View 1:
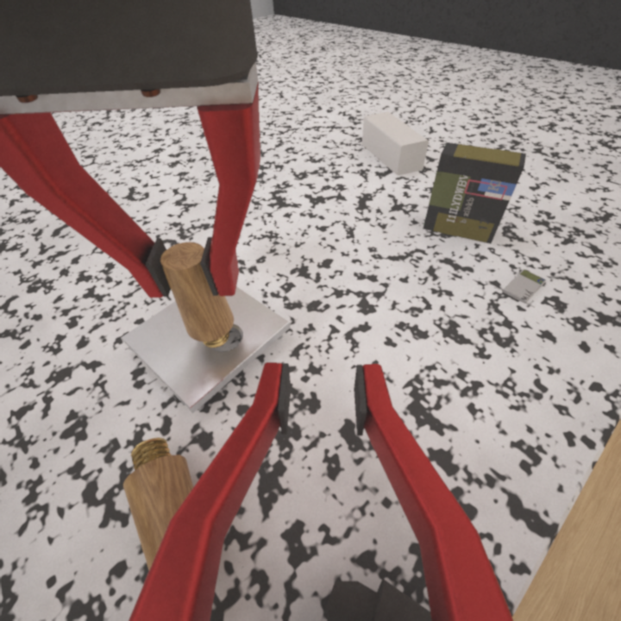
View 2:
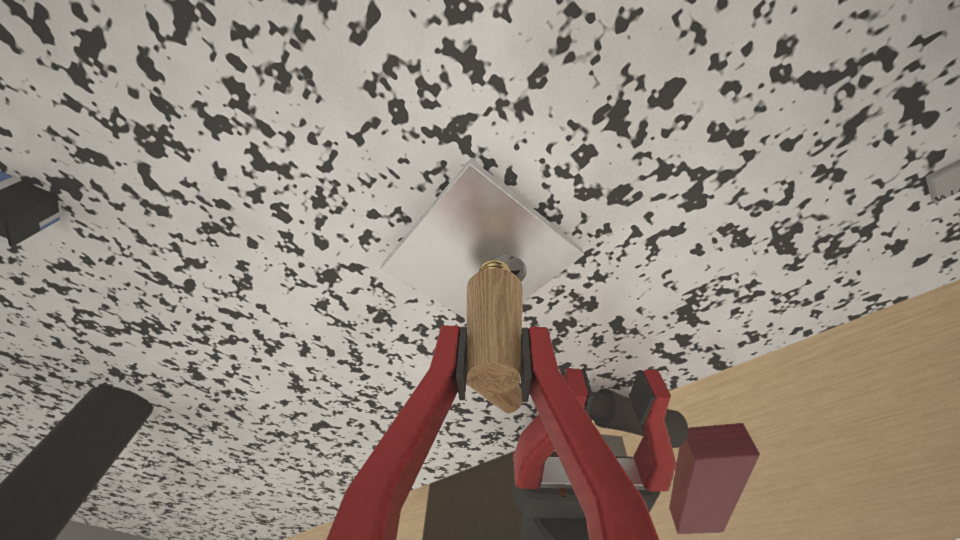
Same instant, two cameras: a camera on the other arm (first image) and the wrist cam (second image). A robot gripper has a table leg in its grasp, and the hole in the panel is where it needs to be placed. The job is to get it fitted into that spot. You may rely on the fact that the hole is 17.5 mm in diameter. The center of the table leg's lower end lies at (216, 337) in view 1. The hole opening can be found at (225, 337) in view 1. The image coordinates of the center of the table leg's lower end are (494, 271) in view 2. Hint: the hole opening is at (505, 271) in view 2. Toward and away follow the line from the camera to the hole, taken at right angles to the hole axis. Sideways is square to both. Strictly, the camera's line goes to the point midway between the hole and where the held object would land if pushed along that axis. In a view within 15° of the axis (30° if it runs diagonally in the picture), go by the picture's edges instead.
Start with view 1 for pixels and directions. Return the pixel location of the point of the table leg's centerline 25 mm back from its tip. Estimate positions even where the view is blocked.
(204, 308)
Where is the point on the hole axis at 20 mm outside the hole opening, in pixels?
(217, 314)
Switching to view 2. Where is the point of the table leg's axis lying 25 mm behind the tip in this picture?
(494, 308)
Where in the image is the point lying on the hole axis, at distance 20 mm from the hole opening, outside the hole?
(506, 300)
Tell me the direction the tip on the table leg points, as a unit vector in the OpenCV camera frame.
[0.04, -0.63, 0.77]
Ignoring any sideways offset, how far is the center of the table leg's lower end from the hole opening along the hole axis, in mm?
0.2 mm
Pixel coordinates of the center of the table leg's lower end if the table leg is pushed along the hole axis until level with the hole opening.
(494, 271)
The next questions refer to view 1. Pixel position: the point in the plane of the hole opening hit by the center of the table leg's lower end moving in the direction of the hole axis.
(216, 337)
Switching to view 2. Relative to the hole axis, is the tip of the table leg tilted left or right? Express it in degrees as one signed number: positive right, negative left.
0
